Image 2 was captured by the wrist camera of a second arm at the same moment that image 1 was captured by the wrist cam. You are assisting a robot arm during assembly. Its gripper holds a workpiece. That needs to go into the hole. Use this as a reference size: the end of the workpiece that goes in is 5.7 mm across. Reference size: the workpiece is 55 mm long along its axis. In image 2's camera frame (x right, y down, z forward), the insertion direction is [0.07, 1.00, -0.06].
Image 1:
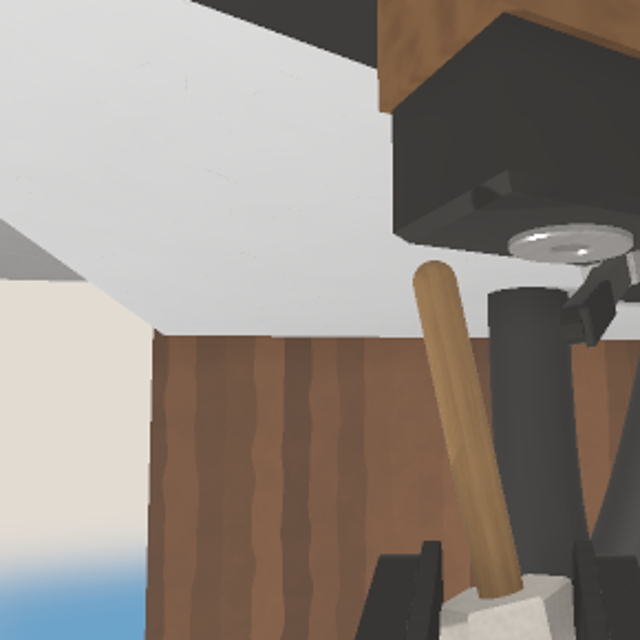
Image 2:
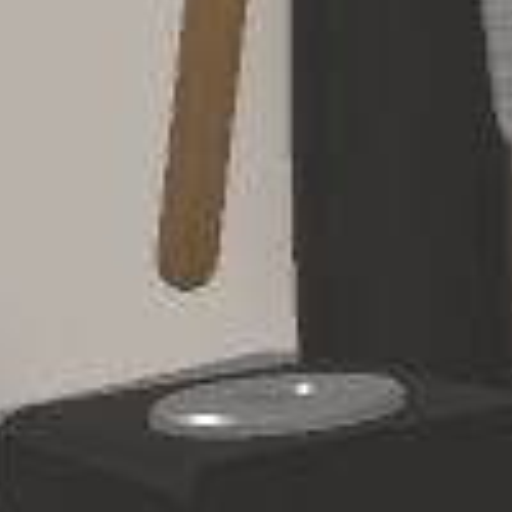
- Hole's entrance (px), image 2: [277, 393]
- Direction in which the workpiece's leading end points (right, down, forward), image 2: [-0.11, 0.99, 0.01]
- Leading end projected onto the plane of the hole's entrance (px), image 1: [429, 218]
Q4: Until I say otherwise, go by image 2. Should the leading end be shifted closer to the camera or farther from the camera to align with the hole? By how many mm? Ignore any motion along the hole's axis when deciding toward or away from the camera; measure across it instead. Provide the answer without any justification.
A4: 26.6 mm closer
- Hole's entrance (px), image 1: [570, 250]
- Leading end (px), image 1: [430, 261]
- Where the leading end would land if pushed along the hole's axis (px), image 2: [186, 354]
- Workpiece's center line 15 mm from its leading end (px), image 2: [201, 126]
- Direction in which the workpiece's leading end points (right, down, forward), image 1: [-0.22, -0.97, 0.10]
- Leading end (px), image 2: [183, 290]
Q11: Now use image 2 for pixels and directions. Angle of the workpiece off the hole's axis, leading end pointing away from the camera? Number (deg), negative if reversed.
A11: 6
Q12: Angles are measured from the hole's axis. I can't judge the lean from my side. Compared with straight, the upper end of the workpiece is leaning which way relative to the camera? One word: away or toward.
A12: toward
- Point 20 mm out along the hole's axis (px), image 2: [262, 134]
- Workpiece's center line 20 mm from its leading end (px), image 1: [463, 413]
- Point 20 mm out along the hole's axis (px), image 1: [575, 378]
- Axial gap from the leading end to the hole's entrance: 5.8 mm
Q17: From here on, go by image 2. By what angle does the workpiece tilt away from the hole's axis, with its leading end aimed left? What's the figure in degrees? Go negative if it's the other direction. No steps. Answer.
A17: 9
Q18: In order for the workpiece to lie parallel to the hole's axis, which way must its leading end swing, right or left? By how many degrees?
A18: 9 degrees right
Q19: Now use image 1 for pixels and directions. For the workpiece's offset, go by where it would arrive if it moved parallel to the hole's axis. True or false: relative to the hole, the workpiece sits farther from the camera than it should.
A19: False
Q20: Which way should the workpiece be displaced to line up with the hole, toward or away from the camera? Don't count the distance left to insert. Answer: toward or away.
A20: away
